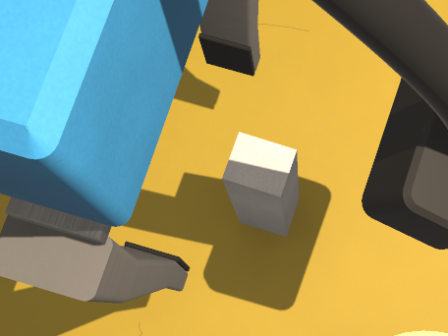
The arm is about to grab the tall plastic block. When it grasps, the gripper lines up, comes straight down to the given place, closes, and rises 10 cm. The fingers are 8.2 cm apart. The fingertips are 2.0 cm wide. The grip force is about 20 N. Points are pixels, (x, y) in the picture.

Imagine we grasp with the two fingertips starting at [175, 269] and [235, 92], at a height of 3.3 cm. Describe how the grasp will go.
The fingers miss it, and close on air.
